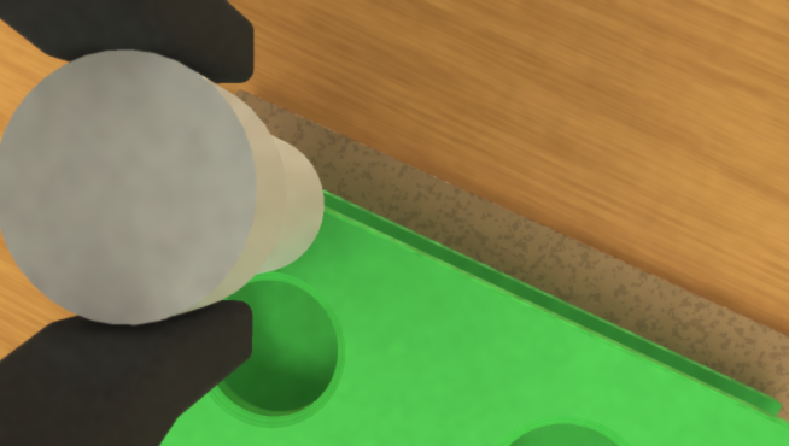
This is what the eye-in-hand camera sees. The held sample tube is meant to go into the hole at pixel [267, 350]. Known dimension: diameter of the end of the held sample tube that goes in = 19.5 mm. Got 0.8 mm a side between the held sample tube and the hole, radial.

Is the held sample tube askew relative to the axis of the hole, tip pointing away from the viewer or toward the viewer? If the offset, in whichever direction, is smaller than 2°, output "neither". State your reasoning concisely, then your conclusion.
If it were straight, the held sample tube would be seen about 17° from end-on
It's seen about 12° from end-on
Its tail end leans 17 - 12 = 5° toward the viewer, so its tip points away from the viewer
Answer: away
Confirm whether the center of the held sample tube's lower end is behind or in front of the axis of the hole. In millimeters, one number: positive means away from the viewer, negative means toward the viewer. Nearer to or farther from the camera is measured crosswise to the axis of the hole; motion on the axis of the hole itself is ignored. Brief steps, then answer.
Tip at (257, 204), hole at (267, 350)
Gap along the axis ≈ 4.9 mm
Pushed straight in, it lands at (267, 204)
Its miss has a component of 41.5 px toward the viewer
Scale that way ≈ 6.39 px/mm
Offset = 41.5 / 6.39 = 6.5 mm
Answer: -6.5
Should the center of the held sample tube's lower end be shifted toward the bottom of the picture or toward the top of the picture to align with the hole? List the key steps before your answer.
Tip at (257, 204), hole at (267, 350)
Gap along the axis ≈ 4.9 mm
Pushed straight in, it lands at (267, 204)
Its miss has a component of 139.9 px toward the top of the picture
Scale that way ≈ 6.66 px/mm
Offset = 139.9 / 6.66 = 21.0 mm
Answer: down
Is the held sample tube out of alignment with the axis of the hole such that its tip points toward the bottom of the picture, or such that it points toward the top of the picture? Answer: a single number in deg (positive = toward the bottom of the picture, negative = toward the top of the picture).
0
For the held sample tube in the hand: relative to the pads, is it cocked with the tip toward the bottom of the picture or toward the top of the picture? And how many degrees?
2° down
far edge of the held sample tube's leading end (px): (201, 222)
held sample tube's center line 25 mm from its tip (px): (214, 199)
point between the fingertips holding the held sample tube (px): (192, 192)
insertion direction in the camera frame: [0.22, -0.10, 0.97]
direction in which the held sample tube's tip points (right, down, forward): [0.14, -0.07, 0.99]
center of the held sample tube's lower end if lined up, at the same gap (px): (258, 355)
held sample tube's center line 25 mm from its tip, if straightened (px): (197, 206)
